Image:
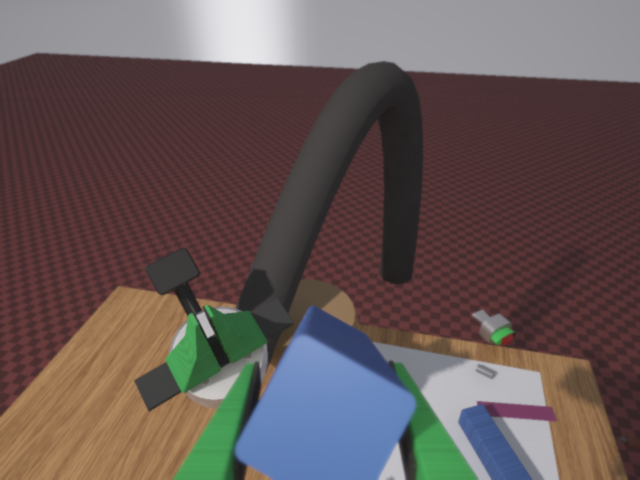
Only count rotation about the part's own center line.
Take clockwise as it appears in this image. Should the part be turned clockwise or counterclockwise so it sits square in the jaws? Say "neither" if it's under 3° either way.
Counterclockwise

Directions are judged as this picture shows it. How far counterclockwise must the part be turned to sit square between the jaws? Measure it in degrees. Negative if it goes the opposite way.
29

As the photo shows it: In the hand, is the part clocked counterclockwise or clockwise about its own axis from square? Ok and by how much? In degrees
29° clockwise
